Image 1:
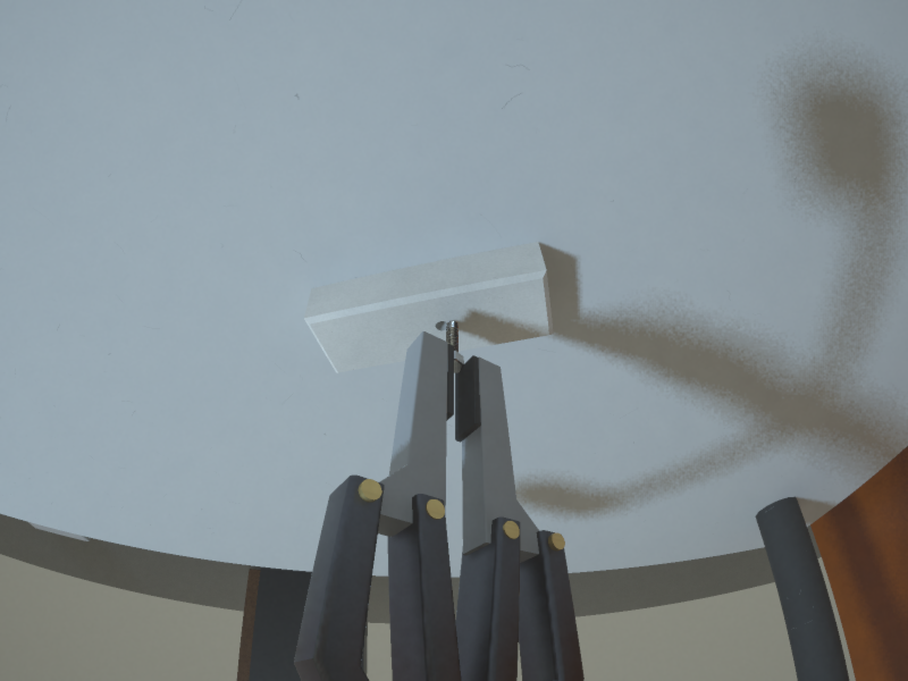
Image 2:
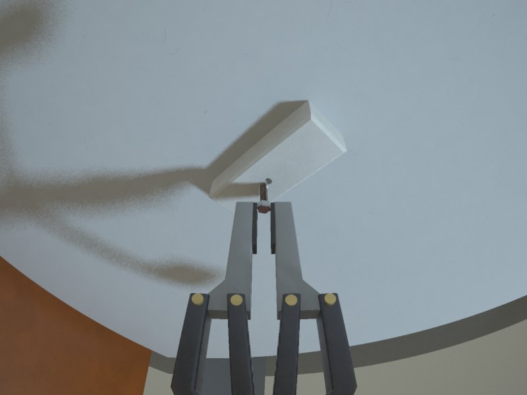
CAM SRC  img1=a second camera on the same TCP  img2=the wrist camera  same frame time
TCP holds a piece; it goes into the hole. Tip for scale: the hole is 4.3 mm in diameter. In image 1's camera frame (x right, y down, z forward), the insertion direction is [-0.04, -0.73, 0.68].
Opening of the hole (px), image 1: x=442, y=326
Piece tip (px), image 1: x=452, y=324
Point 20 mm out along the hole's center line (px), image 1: x=443, y=373
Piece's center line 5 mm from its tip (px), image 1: x=452, y=335
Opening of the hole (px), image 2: x=268, y=181
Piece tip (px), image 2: x=263, y=184
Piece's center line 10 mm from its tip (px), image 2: x=263, y=197
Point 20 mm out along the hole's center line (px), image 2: x=266, y=207
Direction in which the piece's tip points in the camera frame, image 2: [0.00, -0.71, 0.70]
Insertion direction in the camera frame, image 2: [0.05, -0.71, 0.70]
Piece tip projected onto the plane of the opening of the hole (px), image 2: x=263, y=184
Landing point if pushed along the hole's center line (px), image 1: x=452, y=323
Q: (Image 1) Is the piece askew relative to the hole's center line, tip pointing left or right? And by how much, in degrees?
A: 2° right
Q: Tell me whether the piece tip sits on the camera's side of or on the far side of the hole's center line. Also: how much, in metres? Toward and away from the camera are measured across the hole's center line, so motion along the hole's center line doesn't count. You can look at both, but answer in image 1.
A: 0.0007 m to the camera's side
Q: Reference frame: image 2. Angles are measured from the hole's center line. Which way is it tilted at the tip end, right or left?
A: left
